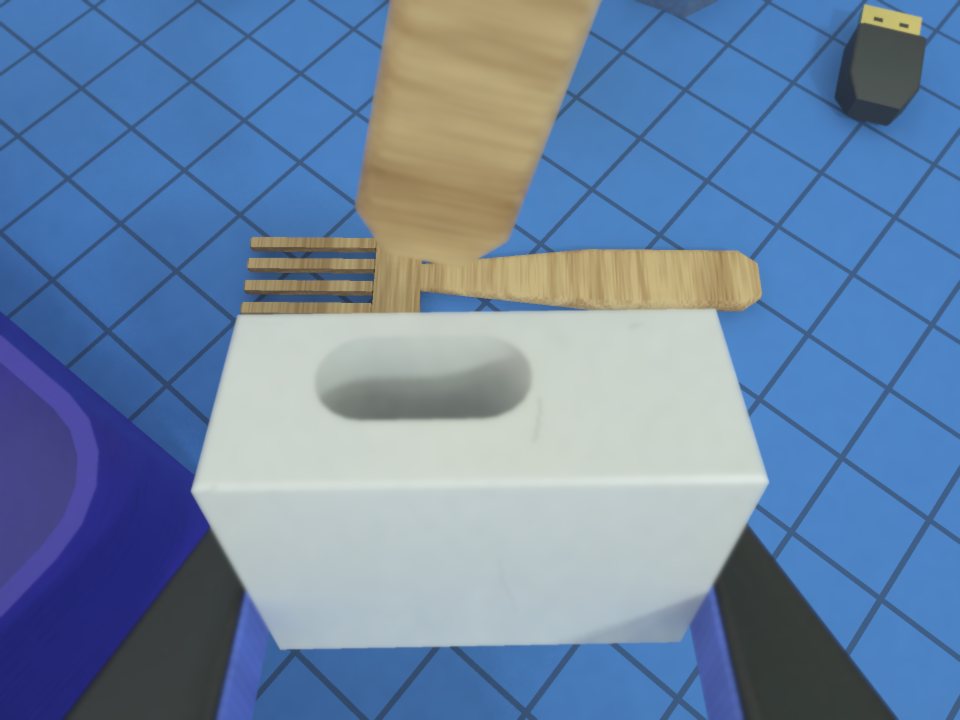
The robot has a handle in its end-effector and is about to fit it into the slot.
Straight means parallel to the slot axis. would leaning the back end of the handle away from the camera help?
yes
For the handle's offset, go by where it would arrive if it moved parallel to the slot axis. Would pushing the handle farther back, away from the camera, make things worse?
Yes
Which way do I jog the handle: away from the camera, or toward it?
toward
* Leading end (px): (425, 251)
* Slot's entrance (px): (423, 376)
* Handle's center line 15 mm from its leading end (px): (463, 114)
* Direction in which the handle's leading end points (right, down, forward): [-0.26, 0.62, 0.74]
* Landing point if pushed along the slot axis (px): (428, 296)
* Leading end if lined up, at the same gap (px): (419, 331)
